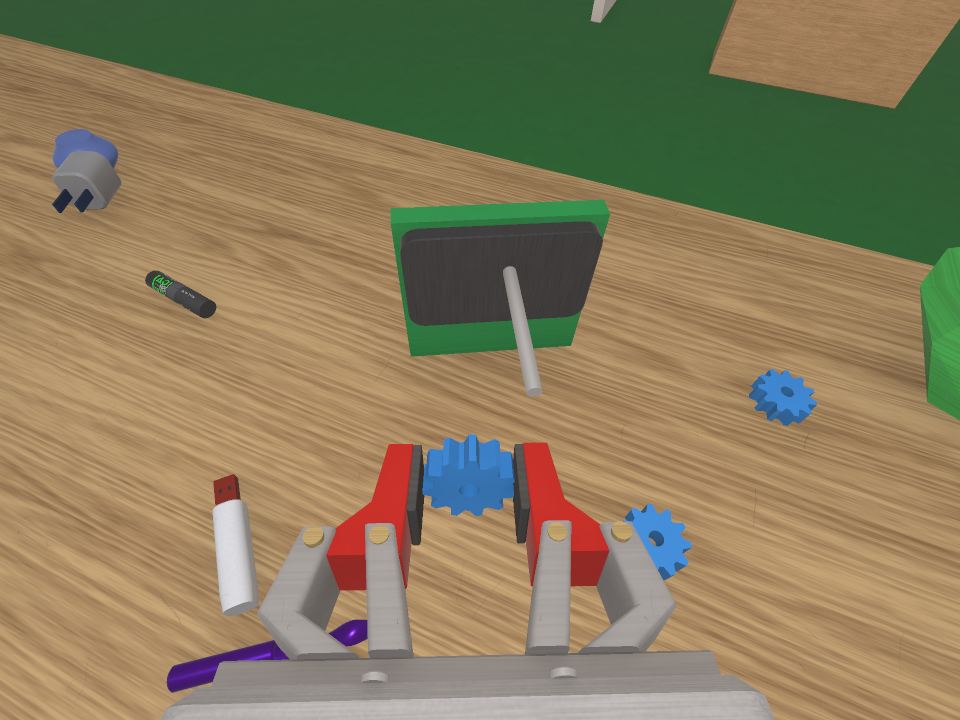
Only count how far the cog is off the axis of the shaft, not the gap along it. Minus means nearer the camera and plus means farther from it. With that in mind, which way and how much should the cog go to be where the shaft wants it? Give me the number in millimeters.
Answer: +3.3 mm
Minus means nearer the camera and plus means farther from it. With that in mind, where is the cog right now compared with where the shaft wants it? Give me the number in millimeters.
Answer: -3.3 mm
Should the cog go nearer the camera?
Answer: No
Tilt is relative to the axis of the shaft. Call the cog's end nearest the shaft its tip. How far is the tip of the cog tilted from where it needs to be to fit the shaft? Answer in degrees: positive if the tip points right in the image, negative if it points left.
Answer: +3°
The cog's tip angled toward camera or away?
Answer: away
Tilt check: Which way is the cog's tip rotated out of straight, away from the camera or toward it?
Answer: The tip is rotated 15° away from the camera.
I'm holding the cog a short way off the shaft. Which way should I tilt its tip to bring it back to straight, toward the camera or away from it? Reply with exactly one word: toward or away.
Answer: toward
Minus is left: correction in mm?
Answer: 23.9 mm
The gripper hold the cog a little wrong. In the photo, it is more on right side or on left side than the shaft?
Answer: Left side
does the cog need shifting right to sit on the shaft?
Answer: yes
